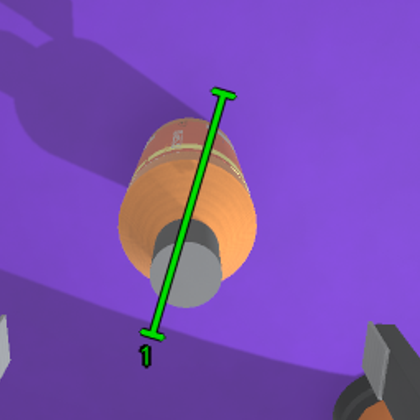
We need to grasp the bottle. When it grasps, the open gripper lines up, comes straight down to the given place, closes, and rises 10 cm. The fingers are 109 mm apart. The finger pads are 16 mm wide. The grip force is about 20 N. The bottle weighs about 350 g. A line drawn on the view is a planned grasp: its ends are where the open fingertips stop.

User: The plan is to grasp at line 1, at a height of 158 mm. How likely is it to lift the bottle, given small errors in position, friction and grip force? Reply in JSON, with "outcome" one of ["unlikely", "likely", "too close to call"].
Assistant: {"outcome": "likely"}
